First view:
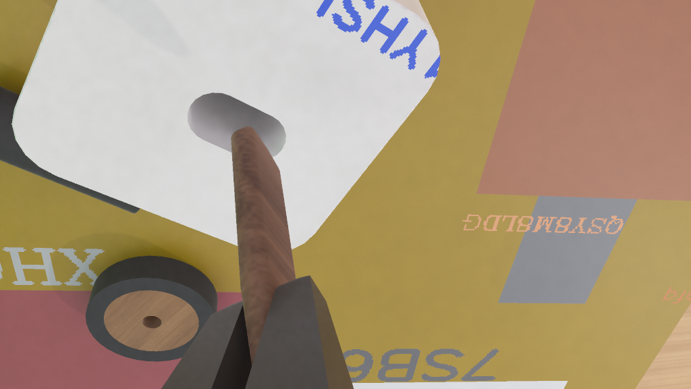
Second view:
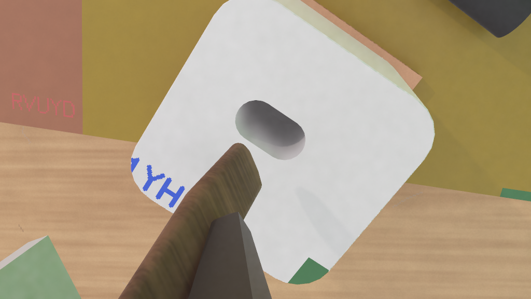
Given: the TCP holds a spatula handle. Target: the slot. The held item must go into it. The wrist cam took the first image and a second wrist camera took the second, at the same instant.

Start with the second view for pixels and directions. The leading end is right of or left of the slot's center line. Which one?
left

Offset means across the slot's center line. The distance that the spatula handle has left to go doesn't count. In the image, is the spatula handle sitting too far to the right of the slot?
No

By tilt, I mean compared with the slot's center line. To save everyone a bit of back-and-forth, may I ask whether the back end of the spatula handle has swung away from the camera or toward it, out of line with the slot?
Toward

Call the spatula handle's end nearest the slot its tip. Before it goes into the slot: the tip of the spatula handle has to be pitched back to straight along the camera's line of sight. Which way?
Toward the lens

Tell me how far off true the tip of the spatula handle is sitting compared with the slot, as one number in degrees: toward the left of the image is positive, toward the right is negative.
-5.1°

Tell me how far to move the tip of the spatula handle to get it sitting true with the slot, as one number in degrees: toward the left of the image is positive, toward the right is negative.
5.1°

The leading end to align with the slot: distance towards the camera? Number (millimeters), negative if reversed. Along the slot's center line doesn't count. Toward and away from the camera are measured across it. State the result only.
6

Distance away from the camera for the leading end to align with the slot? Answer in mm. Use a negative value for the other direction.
-6

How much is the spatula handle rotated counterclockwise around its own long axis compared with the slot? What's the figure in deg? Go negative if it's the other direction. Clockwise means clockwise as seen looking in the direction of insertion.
-33.4
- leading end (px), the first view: [254, 142]
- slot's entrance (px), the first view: [237, 128]
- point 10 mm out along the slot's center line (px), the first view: [235, 157]
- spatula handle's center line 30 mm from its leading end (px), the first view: [268, 269]
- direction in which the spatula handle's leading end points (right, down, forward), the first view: [-0.17, -0.66, 0.73]
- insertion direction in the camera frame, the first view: [-0.10, -0.62, 0.78]
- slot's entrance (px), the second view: [270, 130]
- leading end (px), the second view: [249, 163]
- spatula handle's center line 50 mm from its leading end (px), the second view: [178, 261]
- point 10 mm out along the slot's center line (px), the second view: [266, 142]
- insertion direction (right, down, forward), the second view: [0.10, -0.33, 0.94]
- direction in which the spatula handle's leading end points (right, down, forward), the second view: [0.18, -0.27, 0.95]
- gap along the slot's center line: 12 mm
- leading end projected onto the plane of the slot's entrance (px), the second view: [255, 147]
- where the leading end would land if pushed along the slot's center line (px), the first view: [255, 106]

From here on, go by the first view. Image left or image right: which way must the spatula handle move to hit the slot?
Image left

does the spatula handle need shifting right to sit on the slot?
no
